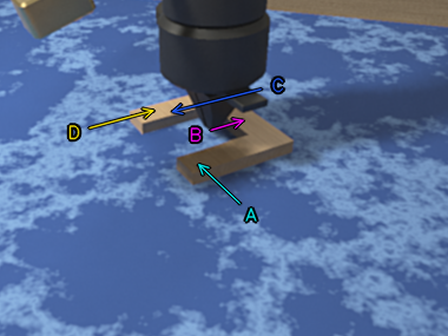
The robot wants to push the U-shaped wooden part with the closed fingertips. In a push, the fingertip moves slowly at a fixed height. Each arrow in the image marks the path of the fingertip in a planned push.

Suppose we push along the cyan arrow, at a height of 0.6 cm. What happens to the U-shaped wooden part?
It slides, and turns clockwise by about 10° (seen from above).
